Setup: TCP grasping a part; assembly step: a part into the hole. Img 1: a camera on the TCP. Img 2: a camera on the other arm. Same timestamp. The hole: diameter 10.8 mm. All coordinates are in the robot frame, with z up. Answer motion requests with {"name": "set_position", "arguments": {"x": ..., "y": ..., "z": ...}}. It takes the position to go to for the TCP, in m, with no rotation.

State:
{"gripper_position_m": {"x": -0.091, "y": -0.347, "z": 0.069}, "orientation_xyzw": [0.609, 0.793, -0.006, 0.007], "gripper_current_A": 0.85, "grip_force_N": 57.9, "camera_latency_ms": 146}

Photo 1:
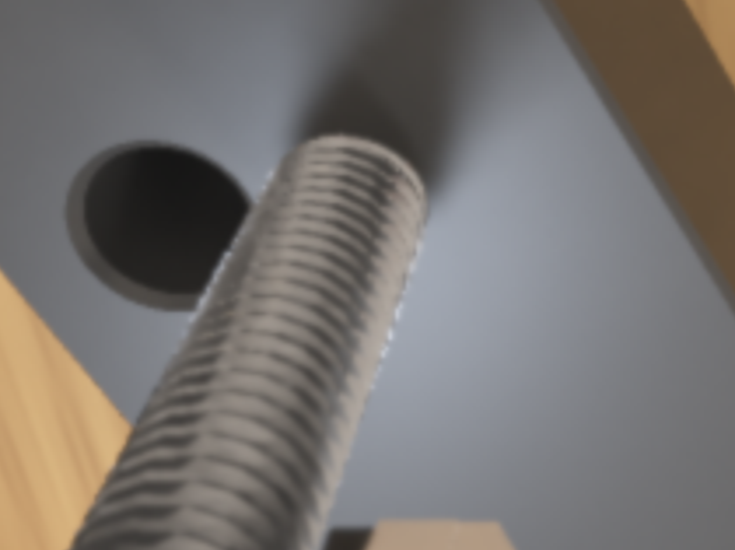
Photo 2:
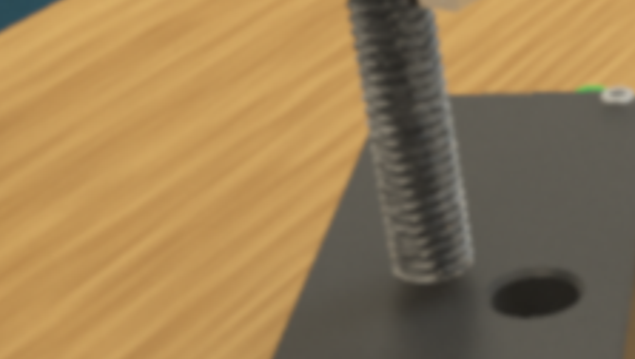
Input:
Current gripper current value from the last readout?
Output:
0.85 A
